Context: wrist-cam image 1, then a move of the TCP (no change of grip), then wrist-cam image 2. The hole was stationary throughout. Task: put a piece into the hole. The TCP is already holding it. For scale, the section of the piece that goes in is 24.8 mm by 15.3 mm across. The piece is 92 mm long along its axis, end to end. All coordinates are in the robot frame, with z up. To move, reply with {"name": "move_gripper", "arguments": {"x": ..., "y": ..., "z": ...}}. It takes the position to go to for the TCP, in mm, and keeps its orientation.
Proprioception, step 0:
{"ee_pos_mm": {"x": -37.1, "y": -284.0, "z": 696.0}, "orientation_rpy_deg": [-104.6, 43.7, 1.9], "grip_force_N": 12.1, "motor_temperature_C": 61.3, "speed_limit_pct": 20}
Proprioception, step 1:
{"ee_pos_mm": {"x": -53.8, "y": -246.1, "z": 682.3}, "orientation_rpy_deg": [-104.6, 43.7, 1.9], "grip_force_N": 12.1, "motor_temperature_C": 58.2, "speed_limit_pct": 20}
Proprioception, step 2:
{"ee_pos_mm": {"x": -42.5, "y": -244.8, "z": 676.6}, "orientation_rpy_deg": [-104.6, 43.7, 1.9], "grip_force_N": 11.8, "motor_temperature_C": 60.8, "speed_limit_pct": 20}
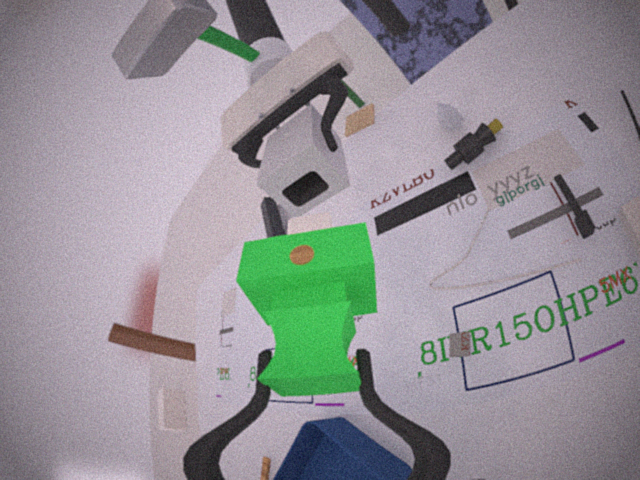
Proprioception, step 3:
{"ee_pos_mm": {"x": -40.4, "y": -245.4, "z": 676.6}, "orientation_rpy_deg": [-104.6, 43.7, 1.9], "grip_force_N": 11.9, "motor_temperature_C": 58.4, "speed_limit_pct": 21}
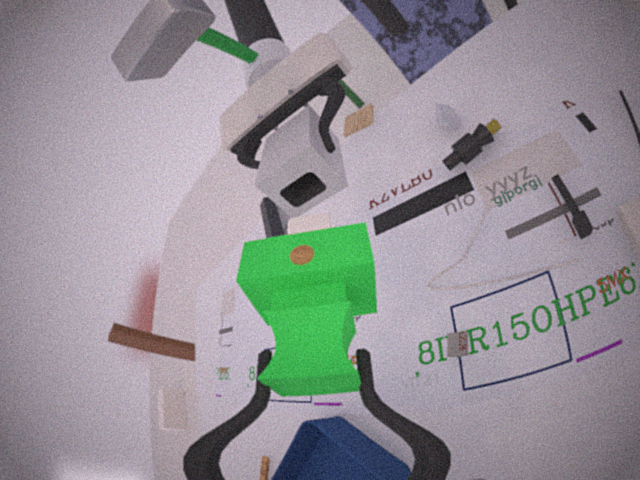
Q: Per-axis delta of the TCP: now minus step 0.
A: {"x": -3.3, "y": 38.6, "z": -19.4}
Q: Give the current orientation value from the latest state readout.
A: [-104.6, 43.7, 1.9]
